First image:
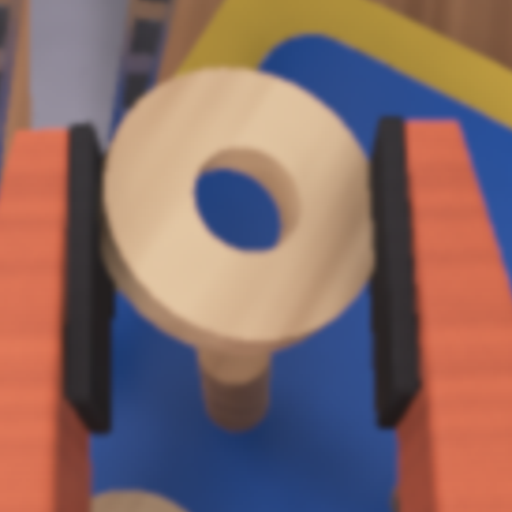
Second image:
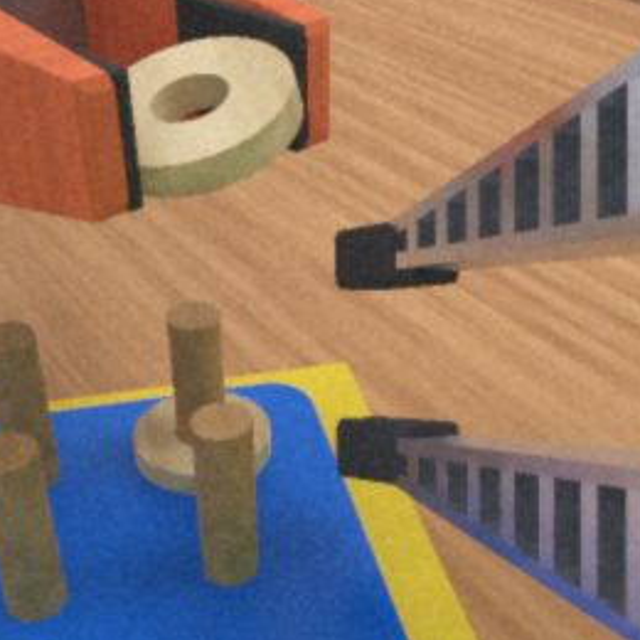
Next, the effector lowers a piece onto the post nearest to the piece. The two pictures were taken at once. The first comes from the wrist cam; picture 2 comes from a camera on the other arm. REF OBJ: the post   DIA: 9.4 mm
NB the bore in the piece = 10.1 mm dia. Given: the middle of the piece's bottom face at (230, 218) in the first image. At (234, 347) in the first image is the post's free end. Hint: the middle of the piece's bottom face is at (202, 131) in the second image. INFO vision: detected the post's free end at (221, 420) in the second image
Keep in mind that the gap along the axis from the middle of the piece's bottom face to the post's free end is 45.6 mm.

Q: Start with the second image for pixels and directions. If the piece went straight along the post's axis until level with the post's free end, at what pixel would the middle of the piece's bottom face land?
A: (221, 421)
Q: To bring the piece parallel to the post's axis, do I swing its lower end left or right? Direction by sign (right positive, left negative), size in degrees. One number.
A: -15
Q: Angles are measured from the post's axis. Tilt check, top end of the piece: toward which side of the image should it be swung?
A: Right
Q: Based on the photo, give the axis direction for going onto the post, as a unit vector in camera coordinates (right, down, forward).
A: [-0.04, 0.82, 0.58]
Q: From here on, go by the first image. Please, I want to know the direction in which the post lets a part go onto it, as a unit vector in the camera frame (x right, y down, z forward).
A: [0.02, 0.30, 0.95]
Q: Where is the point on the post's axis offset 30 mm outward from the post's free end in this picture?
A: (231, 272)
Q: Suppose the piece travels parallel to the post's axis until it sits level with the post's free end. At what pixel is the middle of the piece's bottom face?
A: (235, 347)
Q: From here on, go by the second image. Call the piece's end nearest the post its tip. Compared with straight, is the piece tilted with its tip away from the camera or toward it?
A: It's tilted with its tip away from the camera.
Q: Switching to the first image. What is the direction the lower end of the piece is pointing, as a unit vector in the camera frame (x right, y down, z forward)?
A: [-0.31, 0.30, 0.90]
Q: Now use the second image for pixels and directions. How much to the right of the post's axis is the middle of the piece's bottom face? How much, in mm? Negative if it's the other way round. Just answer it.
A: 0
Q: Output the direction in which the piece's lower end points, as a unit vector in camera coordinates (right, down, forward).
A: [0.18, 0.63, 0.75]
